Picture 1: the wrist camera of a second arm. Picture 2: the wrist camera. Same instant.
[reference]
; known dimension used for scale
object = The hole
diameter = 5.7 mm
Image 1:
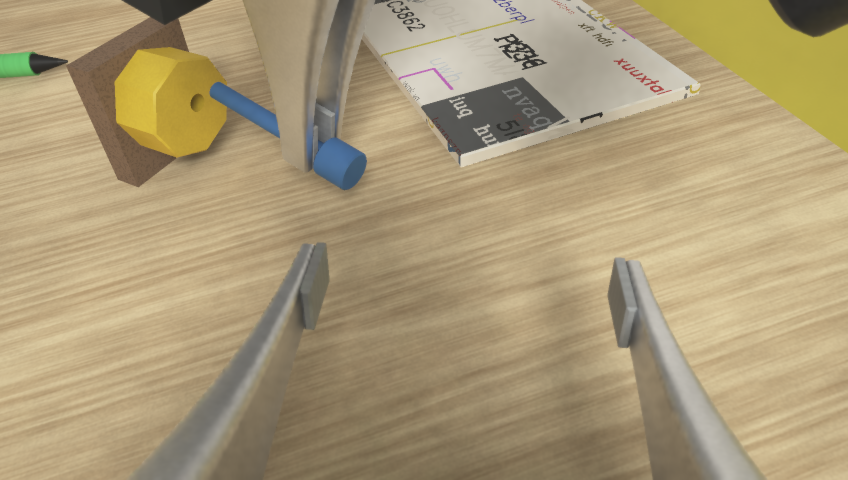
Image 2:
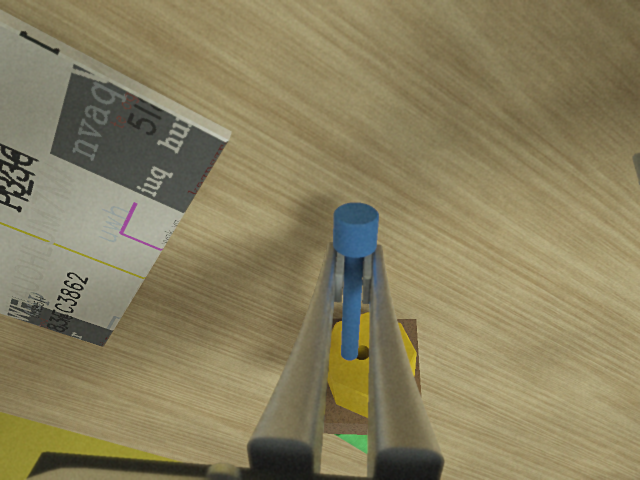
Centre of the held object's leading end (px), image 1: [215, 89]
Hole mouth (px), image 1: [197, 102]
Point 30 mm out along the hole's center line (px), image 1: [273, 125]
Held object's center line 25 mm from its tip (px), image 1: [277, 126]
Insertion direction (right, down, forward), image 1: [-0.86, -0.30, 0.41]
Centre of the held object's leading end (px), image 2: [349, 354]
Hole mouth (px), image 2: [361, 352]
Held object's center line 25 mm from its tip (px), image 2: [352, 296]
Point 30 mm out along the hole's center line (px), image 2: [357, 300]
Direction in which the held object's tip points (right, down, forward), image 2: [0.00, 0.82, 0.57]
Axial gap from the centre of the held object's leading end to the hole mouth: 5.4 mm
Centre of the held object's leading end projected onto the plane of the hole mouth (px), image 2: [350, 362]
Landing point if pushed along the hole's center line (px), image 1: [202, 85]

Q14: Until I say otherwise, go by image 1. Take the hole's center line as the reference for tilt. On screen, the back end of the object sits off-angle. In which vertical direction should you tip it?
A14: Up

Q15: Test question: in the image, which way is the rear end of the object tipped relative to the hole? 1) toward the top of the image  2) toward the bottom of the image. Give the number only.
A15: 2

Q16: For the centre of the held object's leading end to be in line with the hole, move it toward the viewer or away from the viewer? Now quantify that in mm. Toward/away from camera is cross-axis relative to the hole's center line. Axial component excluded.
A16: 0.2 mm toward

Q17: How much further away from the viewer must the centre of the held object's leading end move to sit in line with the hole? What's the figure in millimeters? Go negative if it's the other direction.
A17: -0.2

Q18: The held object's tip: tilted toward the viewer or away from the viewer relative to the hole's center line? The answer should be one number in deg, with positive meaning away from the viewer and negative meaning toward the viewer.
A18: -4.6

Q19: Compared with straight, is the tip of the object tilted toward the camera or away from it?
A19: The tip is tilted 4.6° toward the camera.

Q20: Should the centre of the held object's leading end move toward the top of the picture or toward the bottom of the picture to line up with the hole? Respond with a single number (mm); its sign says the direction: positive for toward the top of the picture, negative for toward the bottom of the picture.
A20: -5.4

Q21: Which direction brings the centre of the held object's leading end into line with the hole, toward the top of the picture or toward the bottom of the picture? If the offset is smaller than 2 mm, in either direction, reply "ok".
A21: Down

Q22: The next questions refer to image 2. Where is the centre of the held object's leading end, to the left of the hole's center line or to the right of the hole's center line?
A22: Left

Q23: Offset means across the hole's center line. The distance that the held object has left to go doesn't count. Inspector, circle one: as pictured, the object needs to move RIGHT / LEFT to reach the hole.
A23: Right

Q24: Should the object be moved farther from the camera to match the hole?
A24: Yes

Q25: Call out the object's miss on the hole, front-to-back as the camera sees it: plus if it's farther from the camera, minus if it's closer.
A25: -3.5 mm
